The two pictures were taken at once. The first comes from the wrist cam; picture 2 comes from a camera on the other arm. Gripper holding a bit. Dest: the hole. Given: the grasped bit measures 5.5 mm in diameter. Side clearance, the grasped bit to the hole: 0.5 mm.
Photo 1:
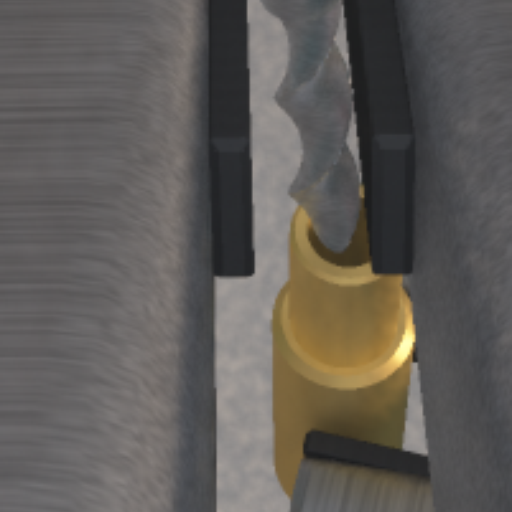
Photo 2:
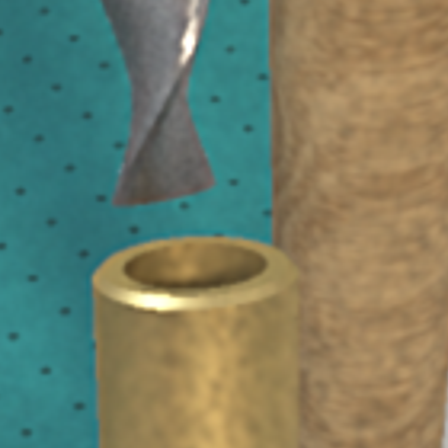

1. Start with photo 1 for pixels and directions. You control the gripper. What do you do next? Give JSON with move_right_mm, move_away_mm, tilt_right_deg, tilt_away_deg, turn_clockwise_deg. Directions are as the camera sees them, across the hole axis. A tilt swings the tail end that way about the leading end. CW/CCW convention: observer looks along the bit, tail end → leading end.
{"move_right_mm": 1.5, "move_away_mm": 1.0, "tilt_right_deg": 4, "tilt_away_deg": 1, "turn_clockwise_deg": 0}
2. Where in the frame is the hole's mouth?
(347, 230)
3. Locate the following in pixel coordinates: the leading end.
(328, 223)
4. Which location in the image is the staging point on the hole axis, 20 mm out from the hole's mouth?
(354, 97)
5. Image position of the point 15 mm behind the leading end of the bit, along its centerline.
(316, 125)
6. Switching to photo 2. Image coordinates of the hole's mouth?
(195, 266)
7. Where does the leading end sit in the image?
(164, 193)
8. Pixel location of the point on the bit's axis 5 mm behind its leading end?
(158, 78)
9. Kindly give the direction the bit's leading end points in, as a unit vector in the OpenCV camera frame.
[0.09, 0.89, 0.44]
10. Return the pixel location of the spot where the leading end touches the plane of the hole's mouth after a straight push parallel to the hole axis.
(165, 257)
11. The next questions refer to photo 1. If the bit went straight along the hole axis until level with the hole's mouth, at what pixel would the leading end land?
(327, 240)
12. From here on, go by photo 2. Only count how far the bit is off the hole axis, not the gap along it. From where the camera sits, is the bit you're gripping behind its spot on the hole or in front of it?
Behind
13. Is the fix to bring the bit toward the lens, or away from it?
Toward the lens, 1 mm.
